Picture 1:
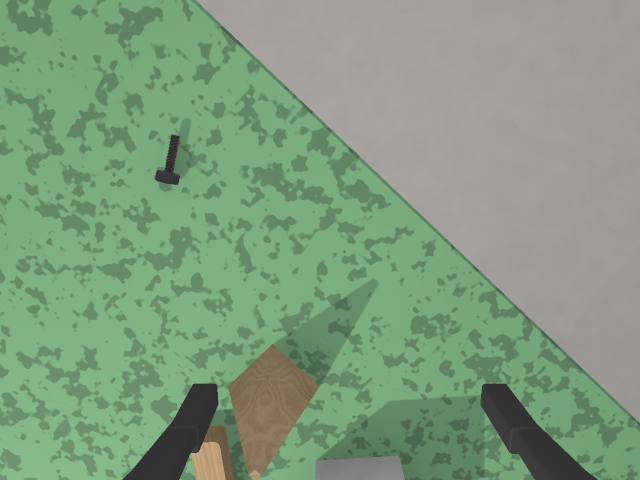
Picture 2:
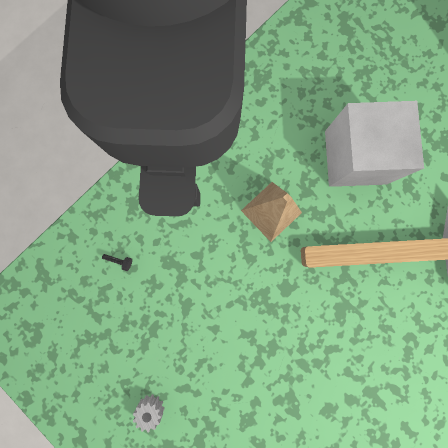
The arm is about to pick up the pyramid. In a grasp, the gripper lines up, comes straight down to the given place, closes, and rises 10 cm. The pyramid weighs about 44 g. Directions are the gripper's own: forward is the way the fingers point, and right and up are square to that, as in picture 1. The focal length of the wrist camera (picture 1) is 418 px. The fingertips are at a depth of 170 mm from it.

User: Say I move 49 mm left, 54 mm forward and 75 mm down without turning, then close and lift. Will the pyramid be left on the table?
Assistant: No.

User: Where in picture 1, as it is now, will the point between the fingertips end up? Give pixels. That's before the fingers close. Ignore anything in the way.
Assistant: (257, 456)
